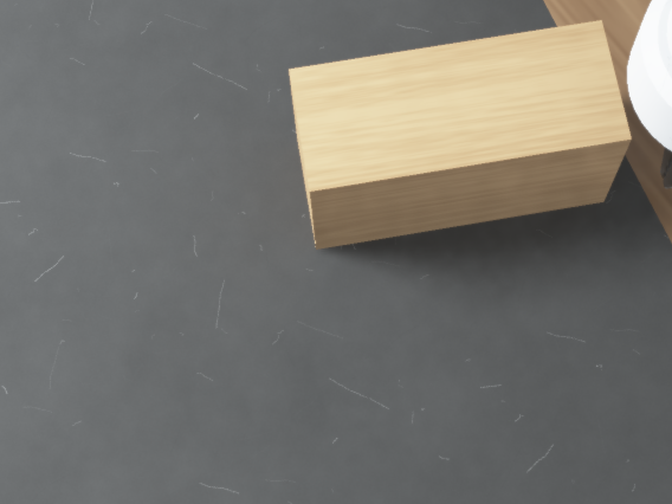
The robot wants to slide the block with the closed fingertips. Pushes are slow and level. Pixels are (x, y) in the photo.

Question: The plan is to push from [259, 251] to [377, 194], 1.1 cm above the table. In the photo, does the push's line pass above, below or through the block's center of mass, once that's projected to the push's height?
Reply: Through it

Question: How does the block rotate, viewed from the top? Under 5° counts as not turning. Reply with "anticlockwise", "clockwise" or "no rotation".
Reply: no rotation
